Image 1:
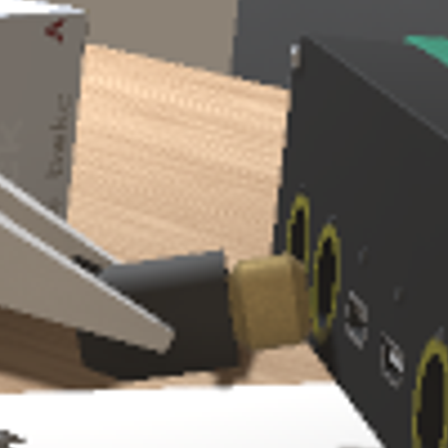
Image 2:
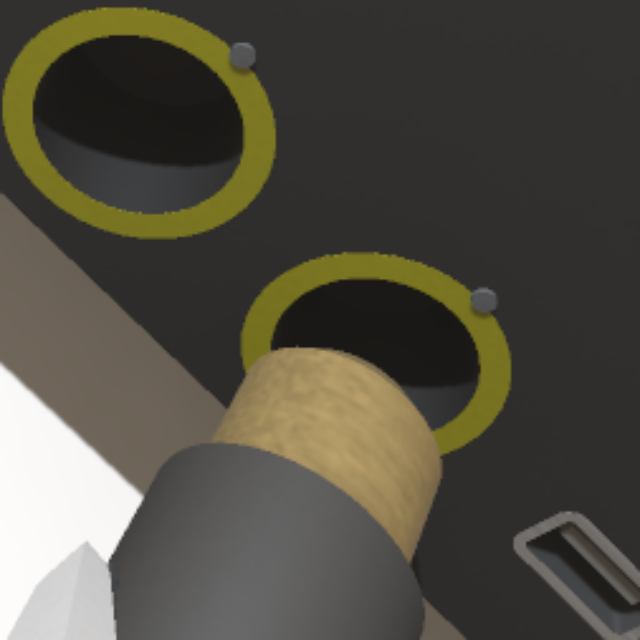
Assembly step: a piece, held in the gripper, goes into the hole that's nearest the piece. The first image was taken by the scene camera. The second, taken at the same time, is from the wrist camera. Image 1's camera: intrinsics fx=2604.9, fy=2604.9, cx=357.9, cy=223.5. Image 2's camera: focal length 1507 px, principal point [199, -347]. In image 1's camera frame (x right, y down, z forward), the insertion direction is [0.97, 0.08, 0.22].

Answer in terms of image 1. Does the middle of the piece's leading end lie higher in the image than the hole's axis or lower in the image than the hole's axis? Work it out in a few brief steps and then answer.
Tip at [308, 297], hole at [325, 282]
Gap along the axis ≈ 2.8 mm
Pushed straight in, it lands at [323, 298]
Its miss has a component of 15.7 px toward the bottom of the picture
Scale that way ≈ 5.56 px/mm
Offset = 15.7 / 5.56 = 2.8 mm
Final answer: Lower

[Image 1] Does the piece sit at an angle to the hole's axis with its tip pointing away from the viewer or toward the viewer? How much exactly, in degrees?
12 degrees toward
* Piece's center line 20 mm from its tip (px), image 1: [198, 312]
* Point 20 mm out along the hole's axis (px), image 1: [215, 274]
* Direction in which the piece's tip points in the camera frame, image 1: [0.99, -0.14, 0.02]
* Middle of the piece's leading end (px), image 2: [350, 407]
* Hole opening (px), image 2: [374, 360]
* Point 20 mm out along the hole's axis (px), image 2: [359, 587]
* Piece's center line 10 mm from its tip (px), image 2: [303, 512]
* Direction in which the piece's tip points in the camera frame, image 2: [0.43, -0.37, 0.82]
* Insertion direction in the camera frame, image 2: [0.16, -0.34, 0.93]
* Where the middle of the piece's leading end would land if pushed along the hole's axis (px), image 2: [352, 379]

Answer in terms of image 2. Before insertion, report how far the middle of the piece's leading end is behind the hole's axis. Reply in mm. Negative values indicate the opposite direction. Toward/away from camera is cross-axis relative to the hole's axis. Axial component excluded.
2.3
